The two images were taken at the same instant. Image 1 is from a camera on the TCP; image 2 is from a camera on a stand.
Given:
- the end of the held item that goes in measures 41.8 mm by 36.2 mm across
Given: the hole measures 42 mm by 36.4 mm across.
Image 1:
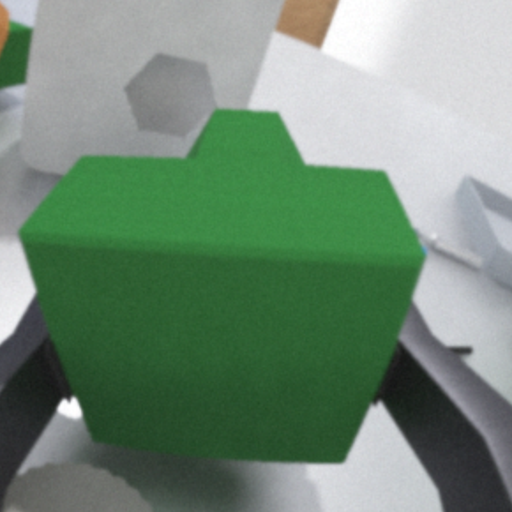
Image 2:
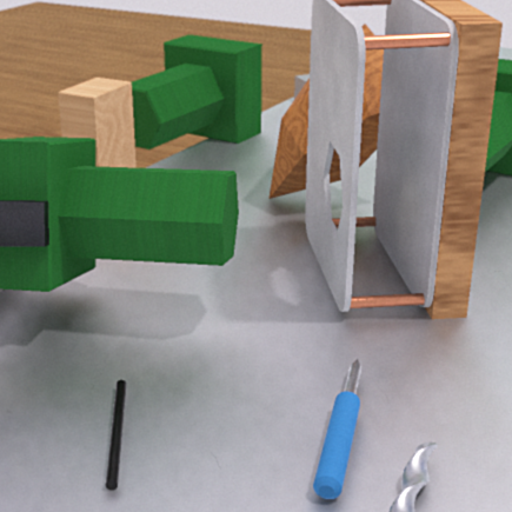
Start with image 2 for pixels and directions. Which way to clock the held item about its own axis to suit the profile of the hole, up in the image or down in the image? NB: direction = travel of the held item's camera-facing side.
Down
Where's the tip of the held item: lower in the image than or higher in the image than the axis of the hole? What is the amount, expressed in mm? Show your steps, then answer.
Tip at (230,217), hole at (332,189)
Gap along the axis ≈ 45.9 mm
Pushed straight in, it lands at (344,212)
Its miss has a component of 23.0 px down in the image
Scale that way ≈ 2.42 px/mm
Offset = 23.0 / 2.42 = 9.5 mm
So: Lower, 9.5 mm
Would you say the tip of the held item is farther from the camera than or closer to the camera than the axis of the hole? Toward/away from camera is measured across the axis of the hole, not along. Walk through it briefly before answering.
Image 2: tip at (230,217), hole at (332,189)
Image 1: tip at (245,158), hole at (171,97)
Let g be the gap along the axis, d the offset away from image 2's camera, and s the offset downward in image 2
s ≈ 9.5 mm
In image 2 it looks 40.8 mm out along the axis: 0.98 g + 0.2 d = 40.8
In image 1 it looks 21.4 mm across the axis (right is positive): -1.0 d - 0.04 s = 21.4
Solving: g = 46.1 mm, d = -21.8 mm
So: Closer
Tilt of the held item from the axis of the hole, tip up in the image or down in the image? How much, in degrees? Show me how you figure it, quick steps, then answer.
Tip at (230,217)
50 mm back along its center line: (111,212)
If it were straight, that would be at (106,223)
The difference has a component of 10.9 px up in the image
At about 2.46 px/mm, that's 10.9 / 2.46 = 4.4 mm
Its back end leans asin(4.4 / 50) = 5° that way, so its tip points down in the image
So: Down, 5 degrees
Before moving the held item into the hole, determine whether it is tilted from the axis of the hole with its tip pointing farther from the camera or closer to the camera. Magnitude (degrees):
Closer, 15 degrees
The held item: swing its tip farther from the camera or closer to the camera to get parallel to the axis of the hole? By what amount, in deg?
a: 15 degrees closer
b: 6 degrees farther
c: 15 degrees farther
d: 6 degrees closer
c
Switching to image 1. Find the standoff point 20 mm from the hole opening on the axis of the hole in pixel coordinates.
(174,114)
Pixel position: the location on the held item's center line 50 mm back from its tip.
(234,238)
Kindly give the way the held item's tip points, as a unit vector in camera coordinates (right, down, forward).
[0.09, -0.54, 0.83]
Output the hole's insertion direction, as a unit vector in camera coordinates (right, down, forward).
[-0.18, -0.59, 0.79]
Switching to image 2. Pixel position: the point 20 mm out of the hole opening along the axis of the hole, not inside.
(286,191)
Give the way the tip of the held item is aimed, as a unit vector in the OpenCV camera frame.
[0.97, 0.06, -0.22]
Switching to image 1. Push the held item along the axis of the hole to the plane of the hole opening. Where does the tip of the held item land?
(223,110)
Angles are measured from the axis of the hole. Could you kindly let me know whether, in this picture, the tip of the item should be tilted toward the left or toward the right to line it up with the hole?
The tip should be tilted toward the left.
